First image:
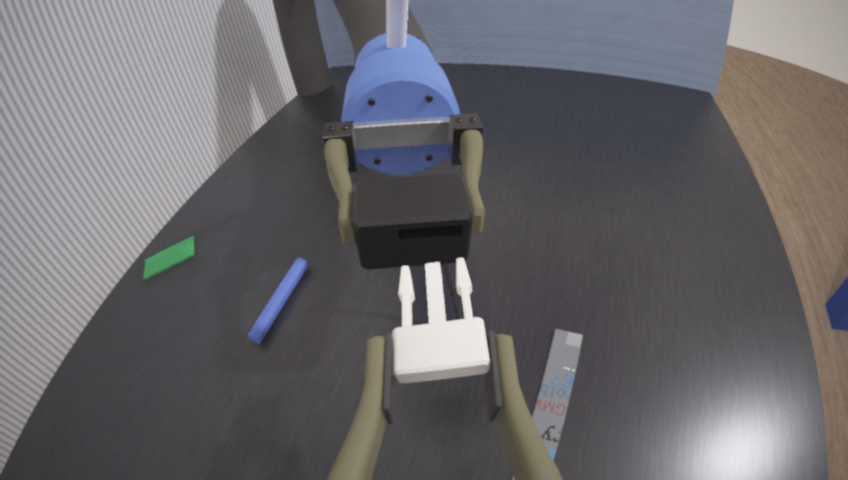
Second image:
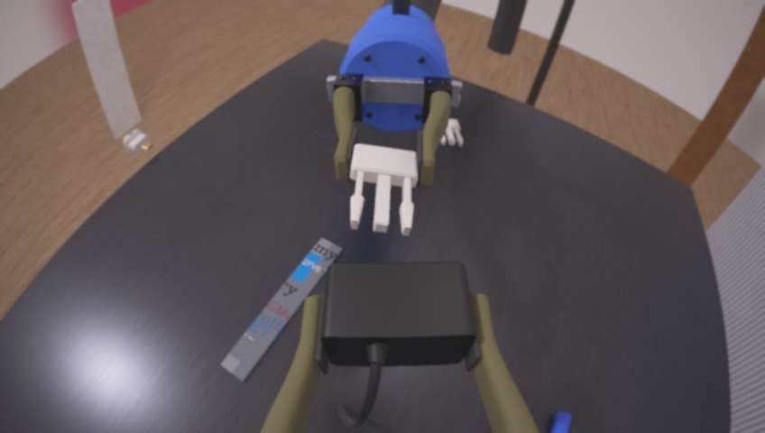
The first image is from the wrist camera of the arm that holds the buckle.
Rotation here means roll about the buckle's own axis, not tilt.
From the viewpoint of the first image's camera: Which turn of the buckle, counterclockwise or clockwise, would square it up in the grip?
clockwise

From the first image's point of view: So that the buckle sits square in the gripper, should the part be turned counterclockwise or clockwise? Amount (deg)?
clockwise, 8.6°

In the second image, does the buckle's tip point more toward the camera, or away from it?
toward
